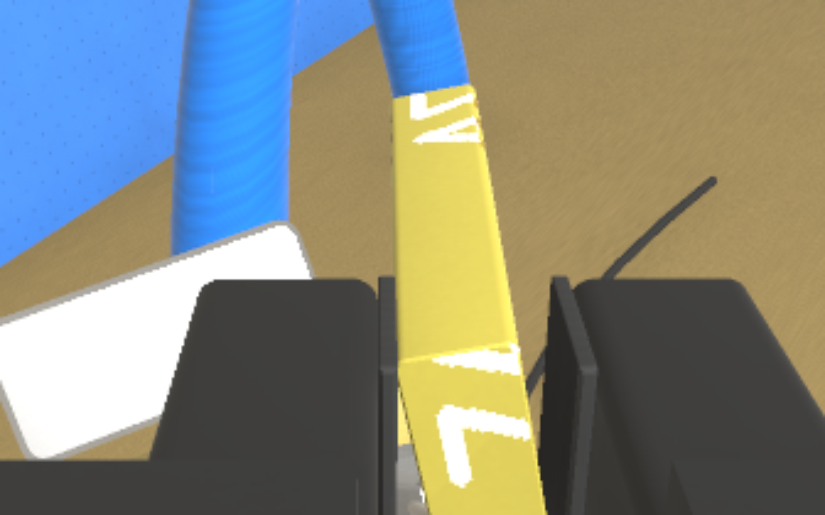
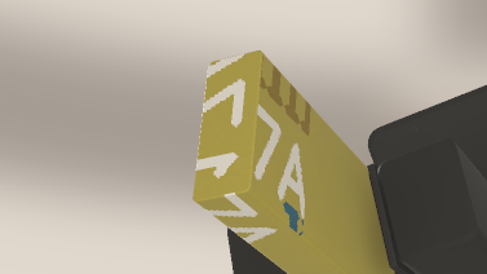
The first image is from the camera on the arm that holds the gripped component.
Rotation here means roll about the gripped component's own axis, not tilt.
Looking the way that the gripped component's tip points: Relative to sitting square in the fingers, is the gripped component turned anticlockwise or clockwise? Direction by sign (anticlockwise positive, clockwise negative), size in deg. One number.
11
